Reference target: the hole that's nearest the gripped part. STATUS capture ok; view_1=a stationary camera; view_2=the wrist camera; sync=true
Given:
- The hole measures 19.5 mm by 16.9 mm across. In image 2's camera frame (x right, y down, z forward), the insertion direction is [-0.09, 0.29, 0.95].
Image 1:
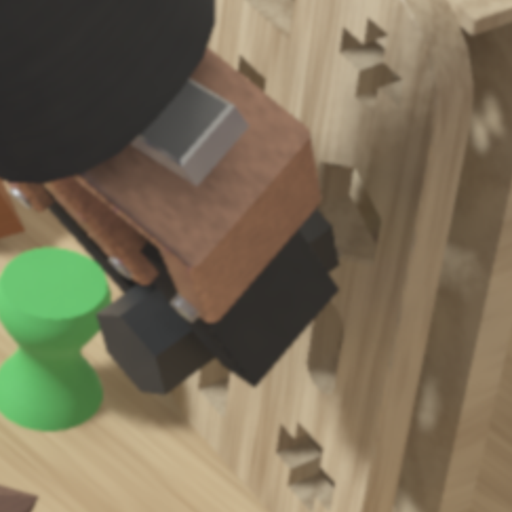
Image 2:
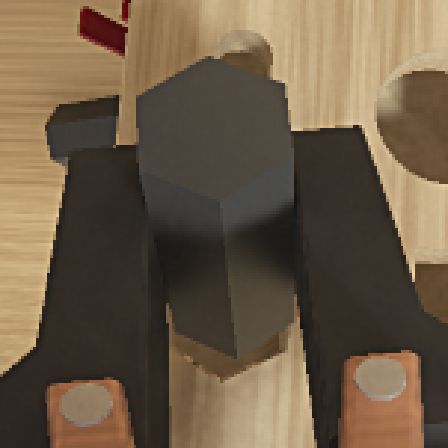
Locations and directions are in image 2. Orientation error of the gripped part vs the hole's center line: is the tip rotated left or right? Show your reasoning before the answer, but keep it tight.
Tip at [232, 296]
30 mm back along its center line: [219, 176]
If it were straight, that would be at [252, 231]
The difference has a component of 32.8 px left
At about 9.08 px/mm, that's 32.8 / 9.08 = 3.6 mm
Its back end leans asin(3.6 / 30) = 7° that way, so its tip points right
So: Right
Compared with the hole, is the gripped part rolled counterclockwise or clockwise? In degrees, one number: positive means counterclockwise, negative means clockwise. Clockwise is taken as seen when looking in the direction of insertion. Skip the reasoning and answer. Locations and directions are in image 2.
+8
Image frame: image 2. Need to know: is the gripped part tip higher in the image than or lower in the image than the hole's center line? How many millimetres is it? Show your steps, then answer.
Tip at [232, 296], hole at [225, 308]
Gap along the axis ≈ 8.7 mm
Pushed straight in, it lands at [228, 310]
Its miss has a component of 2.1 px down in the image
Scale that way ≈ 7.01 px/mm
Offset = 2.1 / 7.01 = 0.3 mm
So: Lower, 0.3 mm
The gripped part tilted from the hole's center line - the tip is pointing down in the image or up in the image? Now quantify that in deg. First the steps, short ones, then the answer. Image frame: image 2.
Tip at [232, 296]
30 mm back along its center line: [219, 176]
If it were straight, that would be at [252, 231]
The difference has a component of 56.9 px up in the image
At about 8.67 px/mm, that's 56.9 / 8.67 = 6.6 mm
Its back end leans asin(6.6 / 30) = 13° that way, so its tip points down in the image
So: Down, 13°
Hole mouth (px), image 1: [346, 213]
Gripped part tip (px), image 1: [305, 226]
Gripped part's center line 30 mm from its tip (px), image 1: [175, 321]
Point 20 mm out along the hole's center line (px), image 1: [253, 249]
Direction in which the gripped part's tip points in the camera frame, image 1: [0.75, -0.55, 0.37]
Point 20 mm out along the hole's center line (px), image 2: [236, 272]
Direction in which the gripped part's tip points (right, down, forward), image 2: [0.03, 0.50, 0.87]
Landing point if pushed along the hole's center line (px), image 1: [345, 210]
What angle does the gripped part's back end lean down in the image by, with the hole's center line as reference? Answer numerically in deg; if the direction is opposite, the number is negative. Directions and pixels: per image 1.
+14
